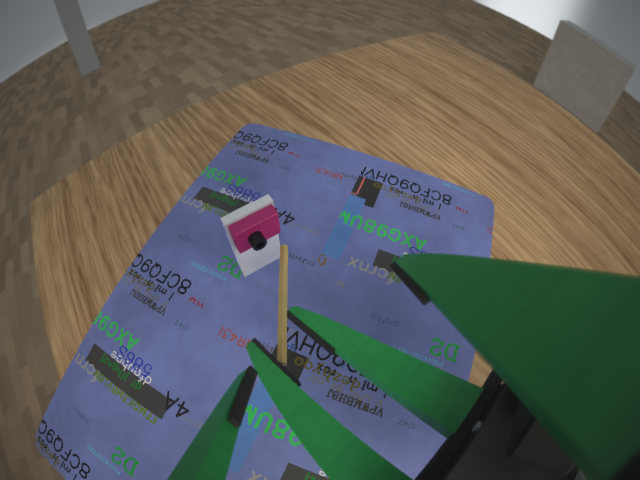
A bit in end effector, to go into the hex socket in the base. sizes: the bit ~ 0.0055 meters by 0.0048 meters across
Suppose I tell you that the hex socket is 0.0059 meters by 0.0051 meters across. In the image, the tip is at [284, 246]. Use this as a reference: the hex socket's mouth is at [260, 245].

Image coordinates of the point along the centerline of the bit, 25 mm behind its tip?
[283, 281]
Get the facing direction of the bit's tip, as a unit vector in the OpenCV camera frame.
[-0.05, -0.76, 0.65]
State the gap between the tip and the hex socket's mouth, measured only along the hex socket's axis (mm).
11
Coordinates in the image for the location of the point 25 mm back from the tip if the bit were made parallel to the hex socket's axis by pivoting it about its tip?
[306, 277]
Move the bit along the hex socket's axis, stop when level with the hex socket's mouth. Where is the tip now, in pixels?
[275, 234]
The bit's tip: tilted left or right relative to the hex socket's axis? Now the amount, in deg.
29 degrees right
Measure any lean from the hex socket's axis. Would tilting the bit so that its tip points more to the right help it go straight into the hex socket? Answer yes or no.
no
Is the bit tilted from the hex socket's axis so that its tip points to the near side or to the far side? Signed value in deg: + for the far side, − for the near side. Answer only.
16
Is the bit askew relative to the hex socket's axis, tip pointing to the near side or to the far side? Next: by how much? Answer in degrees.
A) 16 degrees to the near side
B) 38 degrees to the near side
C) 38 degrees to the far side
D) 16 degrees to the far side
D
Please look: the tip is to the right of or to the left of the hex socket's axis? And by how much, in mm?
12 mm right
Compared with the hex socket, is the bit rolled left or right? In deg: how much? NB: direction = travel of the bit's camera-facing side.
Unclear from this view: somewhere between 4 degrees left and 47 degrees right. A closer look or another angle would help.
